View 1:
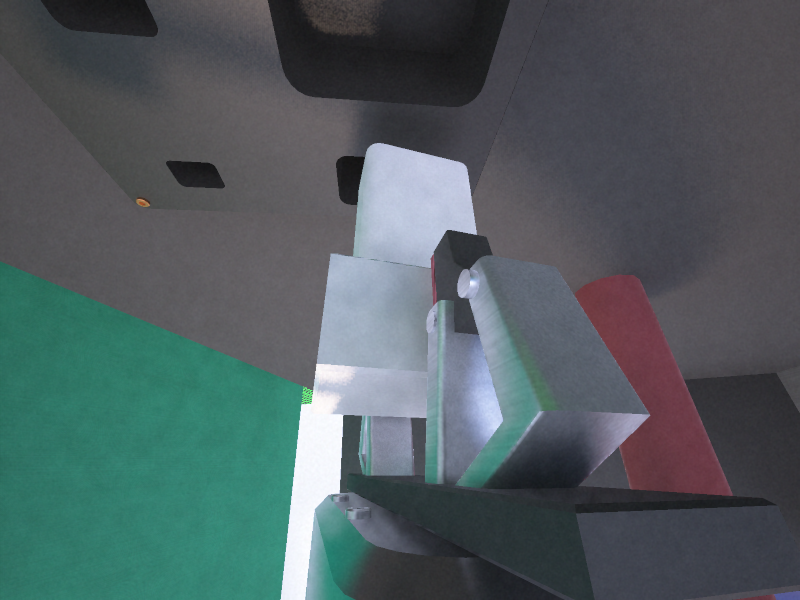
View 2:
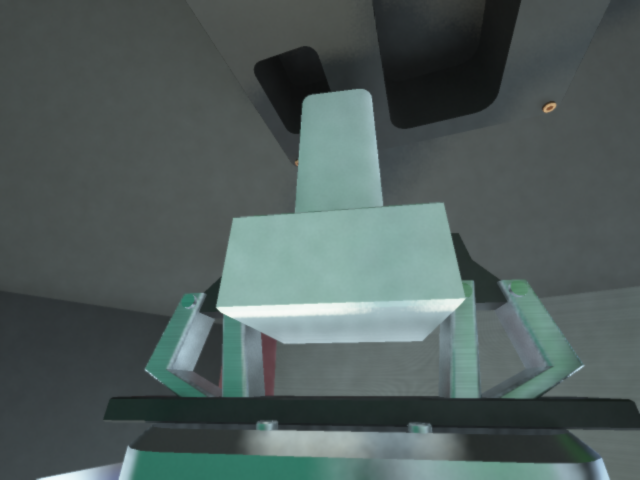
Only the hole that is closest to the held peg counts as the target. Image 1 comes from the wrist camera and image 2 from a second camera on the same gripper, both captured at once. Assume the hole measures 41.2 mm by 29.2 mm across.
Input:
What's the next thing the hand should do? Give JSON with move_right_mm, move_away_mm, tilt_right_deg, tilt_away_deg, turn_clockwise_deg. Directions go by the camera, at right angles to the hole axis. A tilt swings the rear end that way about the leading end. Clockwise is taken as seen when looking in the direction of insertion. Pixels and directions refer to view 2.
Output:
{"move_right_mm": -19.1, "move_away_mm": -5.4, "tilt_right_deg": 0, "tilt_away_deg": 2, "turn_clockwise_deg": -10}
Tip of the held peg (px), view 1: (411, 182)
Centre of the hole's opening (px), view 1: (381, 183)
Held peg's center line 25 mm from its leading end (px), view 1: (412, 229)
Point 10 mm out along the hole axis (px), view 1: (381, 199)
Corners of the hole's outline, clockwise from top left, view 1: (334, 155), (428, 160), (419, 207), (340, 204)
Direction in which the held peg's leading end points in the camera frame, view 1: [0.00, -0.88, 0.47]
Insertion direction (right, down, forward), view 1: [-0.03, -0.89, 0.46]
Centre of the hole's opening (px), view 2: (300, 96)
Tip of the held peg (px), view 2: (340, 132)
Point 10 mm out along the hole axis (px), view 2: (299, 111)
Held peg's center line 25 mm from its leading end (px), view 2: (341, 174)
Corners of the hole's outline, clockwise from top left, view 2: (248, 64), (313, 42), (342, 122), (290, 136)
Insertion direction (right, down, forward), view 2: [0.00, -0.90, 0.44]
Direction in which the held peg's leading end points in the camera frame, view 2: [0.00, -0.88, 0.47]
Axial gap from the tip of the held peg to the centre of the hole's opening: 16.0 mm
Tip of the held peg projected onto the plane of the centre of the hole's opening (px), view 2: (339, 108)
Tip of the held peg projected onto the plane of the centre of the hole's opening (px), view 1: (409, 156)
